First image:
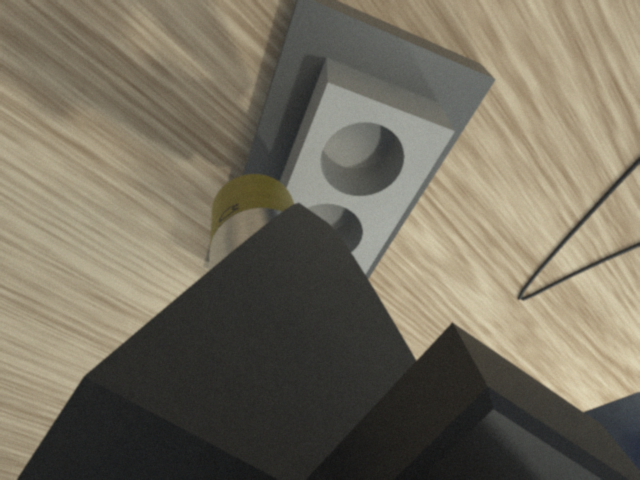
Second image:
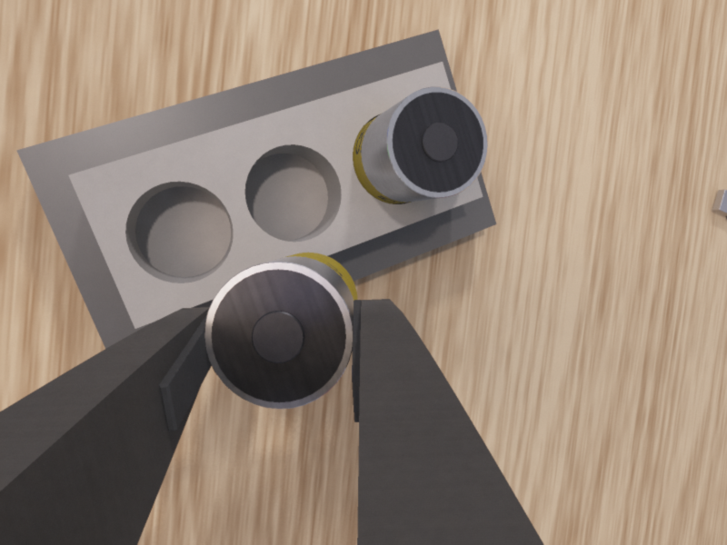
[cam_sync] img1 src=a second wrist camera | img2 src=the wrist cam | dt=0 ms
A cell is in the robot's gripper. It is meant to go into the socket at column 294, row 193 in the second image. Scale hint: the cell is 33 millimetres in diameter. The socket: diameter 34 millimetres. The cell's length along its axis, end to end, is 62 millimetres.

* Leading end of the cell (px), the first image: (254,212)
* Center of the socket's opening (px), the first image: (326,233)
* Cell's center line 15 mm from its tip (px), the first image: (256,229)
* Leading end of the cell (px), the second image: (308,301)
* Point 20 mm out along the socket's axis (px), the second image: (303,189)
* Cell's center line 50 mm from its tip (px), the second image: (286,327)
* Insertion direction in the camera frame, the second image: [-0.28, -0.08, 0.96]
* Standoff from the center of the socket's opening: 12.6 mm
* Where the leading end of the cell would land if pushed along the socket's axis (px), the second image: (302,296)
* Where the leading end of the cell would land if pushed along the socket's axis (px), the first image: (257,194)
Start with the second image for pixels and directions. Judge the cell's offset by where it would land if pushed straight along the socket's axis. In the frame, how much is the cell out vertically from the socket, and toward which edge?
36.5 mm, toward the bottom edge
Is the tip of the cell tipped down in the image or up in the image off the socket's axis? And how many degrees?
Down, 1°
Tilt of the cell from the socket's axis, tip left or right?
Right
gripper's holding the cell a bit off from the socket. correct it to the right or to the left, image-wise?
to the left
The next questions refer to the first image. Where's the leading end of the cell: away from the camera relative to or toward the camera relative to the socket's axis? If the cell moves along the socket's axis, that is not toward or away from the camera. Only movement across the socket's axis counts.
Toward
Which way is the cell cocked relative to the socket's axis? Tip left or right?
Left
